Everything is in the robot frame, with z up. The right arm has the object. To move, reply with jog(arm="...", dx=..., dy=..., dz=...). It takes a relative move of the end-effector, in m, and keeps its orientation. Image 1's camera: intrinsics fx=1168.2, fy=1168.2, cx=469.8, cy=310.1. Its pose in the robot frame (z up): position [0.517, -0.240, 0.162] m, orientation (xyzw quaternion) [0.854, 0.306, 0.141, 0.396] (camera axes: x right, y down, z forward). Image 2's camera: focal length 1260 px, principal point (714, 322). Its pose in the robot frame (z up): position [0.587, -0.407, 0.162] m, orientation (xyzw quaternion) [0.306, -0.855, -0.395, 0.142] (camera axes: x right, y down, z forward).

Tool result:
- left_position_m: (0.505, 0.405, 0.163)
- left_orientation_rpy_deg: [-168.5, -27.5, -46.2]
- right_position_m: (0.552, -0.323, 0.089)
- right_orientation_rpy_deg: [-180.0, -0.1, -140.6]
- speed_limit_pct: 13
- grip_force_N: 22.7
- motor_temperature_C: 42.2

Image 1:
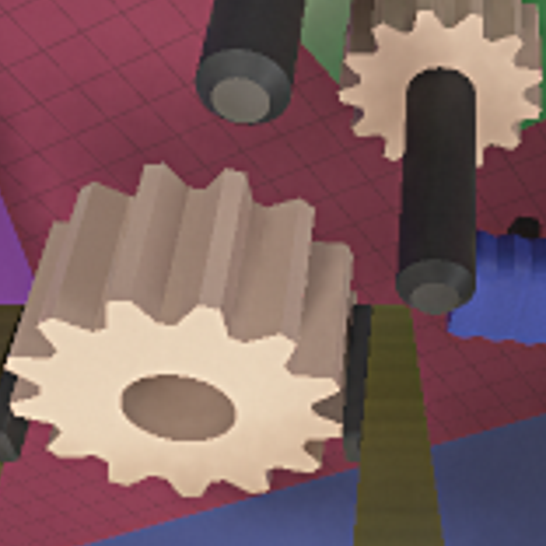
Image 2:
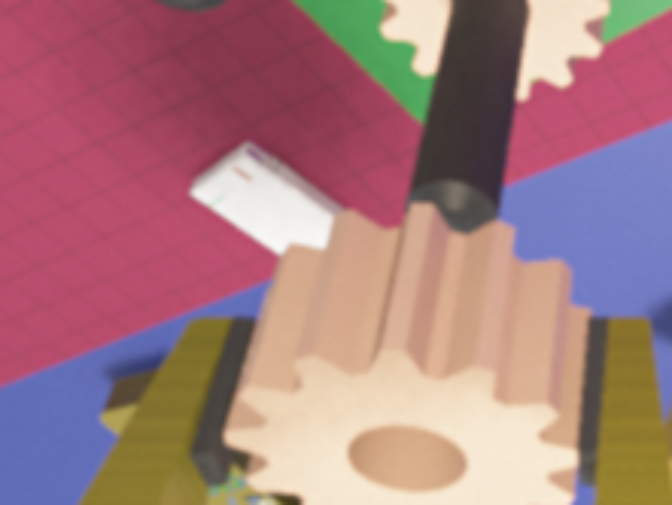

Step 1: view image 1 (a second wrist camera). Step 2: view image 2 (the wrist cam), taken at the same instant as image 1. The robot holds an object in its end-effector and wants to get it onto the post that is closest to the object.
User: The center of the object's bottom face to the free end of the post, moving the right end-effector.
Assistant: jog(arm="right", dx=-0.003, dy=0.007, dz=-0.018)
